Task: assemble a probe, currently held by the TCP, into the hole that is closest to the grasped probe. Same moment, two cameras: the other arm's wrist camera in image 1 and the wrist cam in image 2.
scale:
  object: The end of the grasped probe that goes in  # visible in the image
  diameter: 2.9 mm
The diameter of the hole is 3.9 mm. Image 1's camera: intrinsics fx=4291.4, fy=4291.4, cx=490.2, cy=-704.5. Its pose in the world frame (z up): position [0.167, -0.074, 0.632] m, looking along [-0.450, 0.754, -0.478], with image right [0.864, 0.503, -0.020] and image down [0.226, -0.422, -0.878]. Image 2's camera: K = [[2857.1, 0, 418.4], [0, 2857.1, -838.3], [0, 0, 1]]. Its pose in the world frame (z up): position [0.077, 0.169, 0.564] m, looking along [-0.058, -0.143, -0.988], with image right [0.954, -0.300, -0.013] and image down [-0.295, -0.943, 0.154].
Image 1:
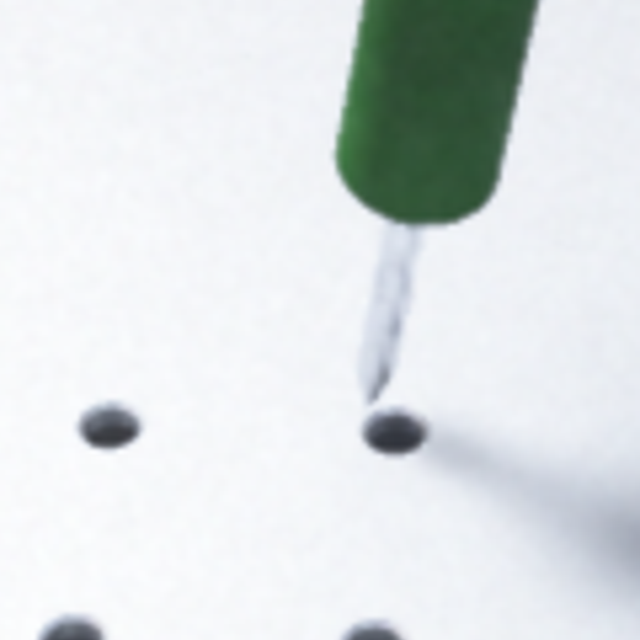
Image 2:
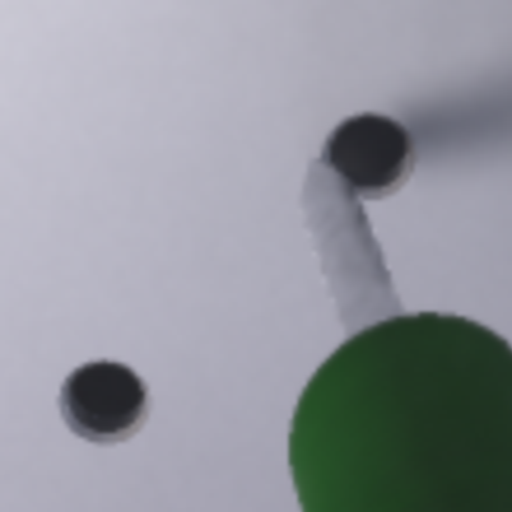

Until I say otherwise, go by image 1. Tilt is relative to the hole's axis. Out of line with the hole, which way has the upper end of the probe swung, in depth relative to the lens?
Toward the lens
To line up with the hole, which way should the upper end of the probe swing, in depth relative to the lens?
Away from the lens
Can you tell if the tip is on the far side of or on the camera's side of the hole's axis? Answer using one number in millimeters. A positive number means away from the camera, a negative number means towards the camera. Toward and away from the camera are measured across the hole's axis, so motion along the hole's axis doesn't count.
2.1
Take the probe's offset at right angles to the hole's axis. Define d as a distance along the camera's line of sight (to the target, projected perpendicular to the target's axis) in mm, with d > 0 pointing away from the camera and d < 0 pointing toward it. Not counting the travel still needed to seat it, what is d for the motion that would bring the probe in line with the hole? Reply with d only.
-2.1
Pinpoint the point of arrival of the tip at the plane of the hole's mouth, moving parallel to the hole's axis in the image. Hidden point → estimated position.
(367, 410)
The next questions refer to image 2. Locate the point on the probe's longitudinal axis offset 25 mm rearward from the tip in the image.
(418, 443)
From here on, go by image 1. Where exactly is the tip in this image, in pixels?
(367, 407)
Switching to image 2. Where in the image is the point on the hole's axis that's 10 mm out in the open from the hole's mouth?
(362, 264)
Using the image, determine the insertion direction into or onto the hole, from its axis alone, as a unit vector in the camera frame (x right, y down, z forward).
[0.01, -0.15, 0.99]
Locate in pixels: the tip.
(313, 159)
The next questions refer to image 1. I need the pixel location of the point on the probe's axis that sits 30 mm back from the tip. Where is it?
(430, 99)
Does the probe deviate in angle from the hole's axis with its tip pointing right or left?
left
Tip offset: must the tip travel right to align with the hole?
yes
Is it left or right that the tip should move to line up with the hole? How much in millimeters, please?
right, 1.8 mm
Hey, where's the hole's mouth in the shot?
(395, 430)
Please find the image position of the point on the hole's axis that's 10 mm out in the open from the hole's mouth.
(390, 314)
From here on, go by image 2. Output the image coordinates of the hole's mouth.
(369, 156)
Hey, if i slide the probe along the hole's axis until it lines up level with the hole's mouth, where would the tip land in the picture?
(313, 157)
